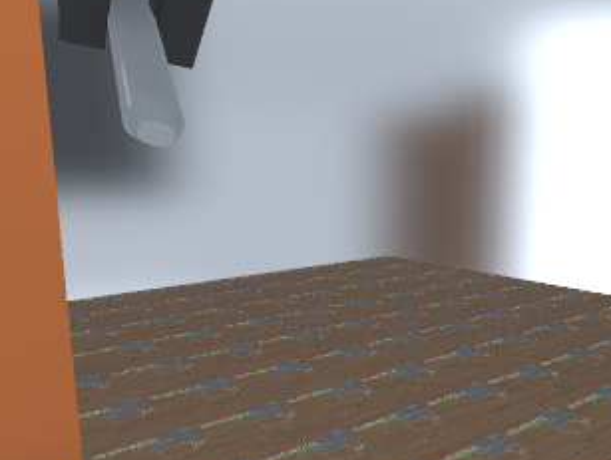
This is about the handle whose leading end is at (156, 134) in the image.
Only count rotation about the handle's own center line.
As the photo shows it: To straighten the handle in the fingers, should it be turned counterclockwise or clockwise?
Counterclockwise
